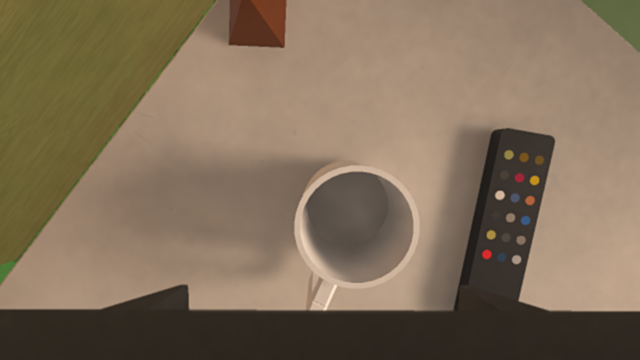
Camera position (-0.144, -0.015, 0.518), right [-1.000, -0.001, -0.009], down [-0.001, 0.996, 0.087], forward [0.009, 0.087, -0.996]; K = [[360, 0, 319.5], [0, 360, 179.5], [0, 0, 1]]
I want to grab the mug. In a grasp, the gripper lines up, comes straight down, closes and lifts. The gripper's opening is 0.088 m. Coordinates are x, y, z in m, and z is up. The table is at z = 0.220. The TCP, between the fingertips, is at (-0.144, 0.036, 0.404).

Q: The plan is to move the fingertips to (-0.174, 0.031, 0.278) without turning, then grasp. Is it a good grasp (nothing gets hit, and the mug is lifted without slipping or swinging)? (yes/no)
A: no
